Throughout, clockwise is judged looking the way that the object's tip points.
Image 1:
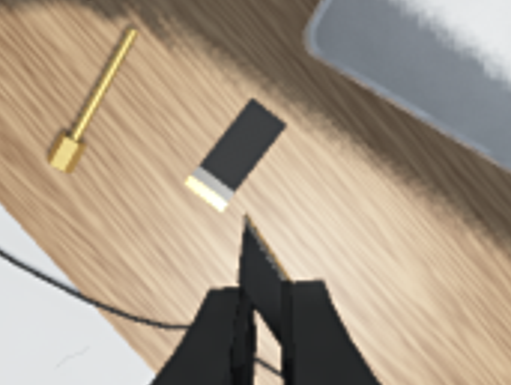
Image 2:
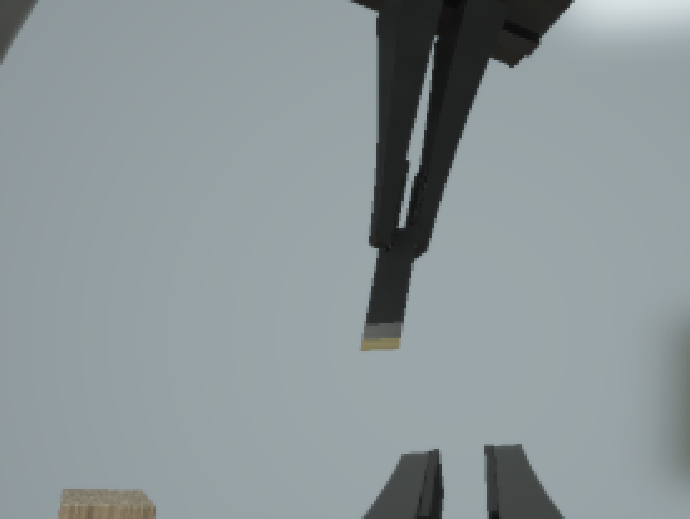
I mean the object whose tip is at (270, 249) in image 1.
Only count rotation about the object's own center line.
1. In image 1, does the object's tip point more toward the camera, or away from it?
Away

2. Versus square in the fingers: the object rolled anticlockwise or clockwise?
Anticlockwise

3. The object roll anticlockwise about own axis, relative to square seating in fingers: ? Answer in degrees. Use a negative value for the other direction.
27
